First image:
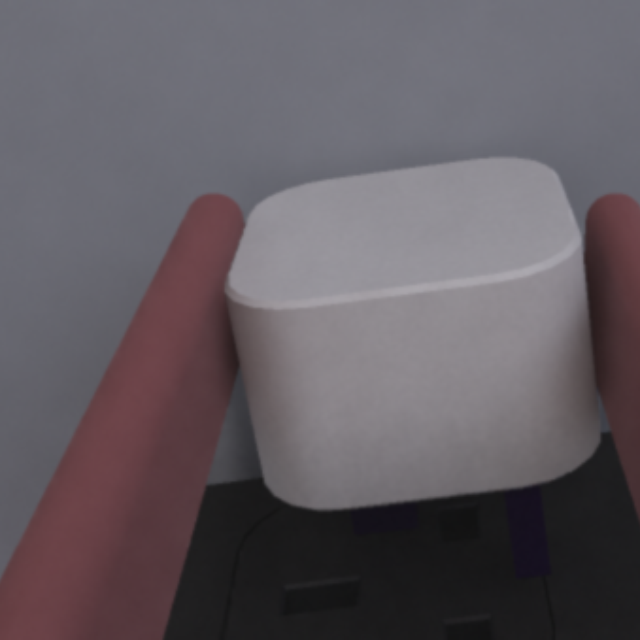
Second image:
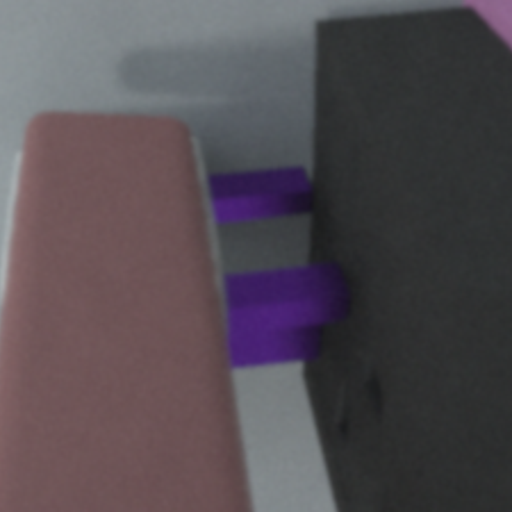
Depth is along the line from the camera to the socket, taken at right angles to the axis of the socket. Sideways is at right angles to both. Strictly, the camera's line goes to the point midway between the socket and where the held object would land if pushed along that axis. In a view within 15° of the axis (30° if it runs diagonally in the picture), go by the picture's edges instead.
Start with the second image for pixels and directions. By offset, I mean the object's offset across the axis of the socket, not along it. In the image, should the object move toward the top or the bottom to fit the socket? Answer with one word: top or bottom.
bottom
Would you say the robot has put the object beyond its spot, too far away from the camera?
Yes
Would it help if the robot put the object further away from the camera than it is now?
No
